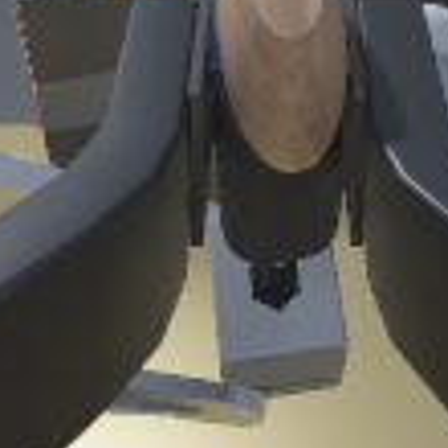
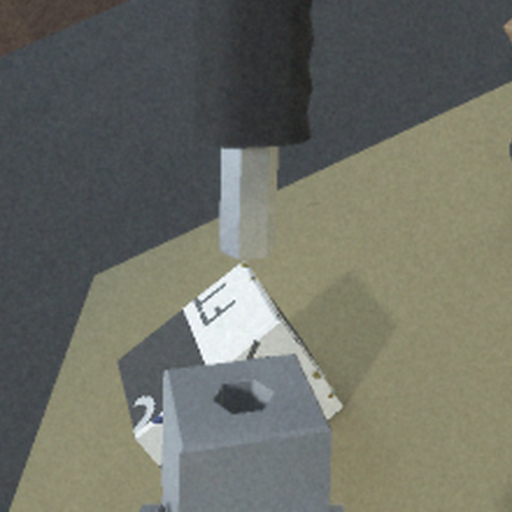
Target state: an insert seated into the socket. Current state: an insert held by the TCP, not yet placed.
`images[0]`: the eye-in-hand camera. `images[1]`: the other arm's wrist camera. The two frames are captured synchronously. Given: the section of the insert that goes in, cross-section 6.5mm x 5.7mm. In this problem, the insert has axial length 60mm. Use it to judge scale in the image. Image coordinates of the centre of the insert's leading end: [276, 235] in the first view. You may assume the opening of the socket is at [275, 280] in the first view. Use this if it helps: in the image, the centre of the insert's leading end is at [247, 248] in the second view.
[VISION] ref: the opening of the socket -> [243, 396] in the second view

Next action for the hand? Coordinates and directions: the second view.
It's lined up and straight, so push it straight in.
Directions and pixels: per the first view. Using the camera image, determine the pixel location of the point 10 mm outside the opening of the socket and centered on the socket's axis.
[275, 255]
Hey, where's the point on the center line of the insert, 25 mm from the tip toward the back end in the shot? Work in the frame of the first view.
[278, 153]
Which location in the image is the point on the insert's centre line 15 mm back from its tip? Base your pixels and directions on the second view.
[250, 120]
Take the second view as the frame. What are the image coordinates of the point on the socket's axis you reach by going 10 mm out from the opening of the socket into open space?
[245, 313]
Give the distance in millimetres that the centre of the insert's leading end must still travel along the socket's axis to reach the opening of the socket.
17.7 mm
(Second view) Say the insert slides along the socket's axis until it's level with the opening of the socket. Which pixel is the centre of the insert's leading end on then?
[244, 396]
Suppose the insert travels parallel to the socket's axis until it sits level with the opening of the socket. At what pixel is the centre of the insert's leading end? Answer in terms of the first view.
[275, 280]
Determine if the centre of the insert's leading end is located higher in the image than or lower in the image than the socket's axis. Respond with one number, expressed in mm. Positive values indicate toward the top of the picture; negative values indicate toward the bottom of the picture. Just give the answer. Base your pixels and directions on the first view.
-0.1
